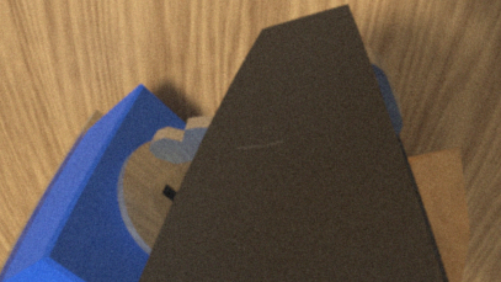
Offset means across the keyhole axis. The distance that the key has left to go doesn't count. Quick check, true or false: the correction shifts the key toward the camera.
False

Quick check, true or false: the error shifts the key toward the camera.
True

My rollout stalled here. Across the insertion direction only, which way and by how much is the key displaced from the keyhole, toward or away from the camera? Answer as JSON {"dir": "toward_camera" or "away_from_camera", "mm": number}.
{"dir": "toward_camera", "mm": 8.4}

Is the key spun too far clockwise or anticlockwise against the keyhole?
anticlockwise

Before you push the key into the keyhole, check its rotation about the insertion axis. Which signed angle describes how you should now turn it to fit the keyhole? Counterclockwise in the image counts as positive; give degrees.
-9.3°

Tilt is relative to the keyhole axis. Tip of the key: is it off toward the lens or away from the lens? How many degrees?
Toward the lens, 9.3°

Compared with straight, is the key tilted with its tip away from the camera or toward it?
It's tilted with its tip toward the camera.

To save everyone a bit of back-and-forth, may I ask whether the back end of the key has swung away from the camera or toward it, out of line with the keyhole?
Away

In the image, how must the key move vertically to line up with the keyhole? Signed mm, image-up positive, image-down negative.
-12.3 mm

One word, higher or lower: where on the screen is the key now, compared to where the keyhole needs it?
higher

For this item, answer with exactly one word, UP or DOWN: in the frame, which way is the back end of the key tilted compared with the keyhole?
DOWN
